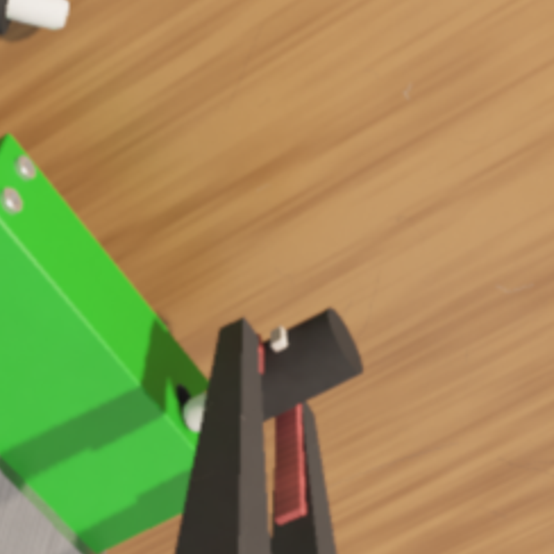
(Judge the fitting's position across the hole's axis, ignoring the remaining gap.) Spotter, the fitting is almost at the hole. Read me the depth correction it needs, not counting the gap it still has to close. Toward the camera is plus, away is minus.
-4.0 mm

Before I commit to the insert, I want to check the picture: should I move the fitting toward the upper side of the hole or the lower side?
Move it toward the upper side in the picture.

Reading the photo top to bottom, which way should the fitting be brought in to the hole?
Toward the top
